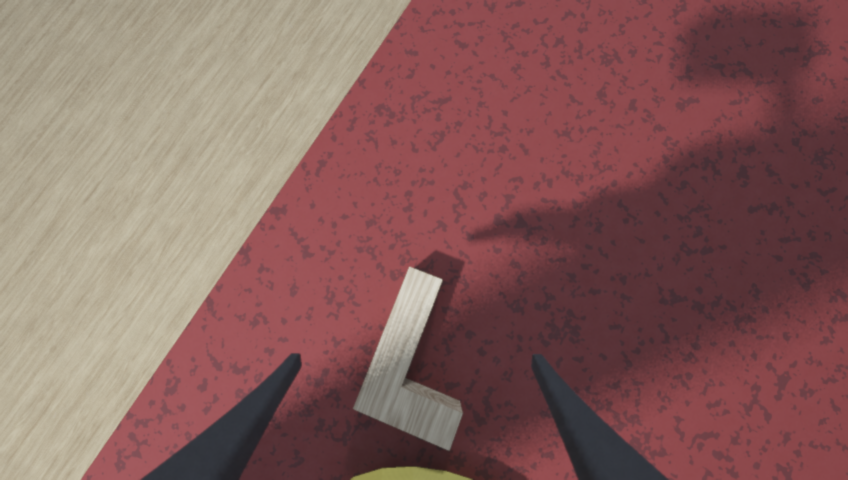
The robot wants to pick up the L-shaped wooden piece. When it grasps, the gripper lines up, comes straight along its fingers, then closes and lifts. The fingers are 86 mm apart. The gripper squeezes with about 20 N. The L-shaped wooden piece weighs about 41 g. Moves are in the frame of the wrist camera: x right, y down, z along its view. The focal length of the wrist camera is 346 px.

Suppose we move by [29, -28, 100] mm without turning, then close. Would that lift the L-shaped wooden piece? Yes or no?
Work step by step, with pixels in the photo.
Open fingertips: [398, 265] and [528, 265]
Their height above the table: 12 mm
Way in: clear.
The fingers overlap it by 14 mm from their tips.
They only catch its edge, so the first finger pushes it aside.
Answer: No
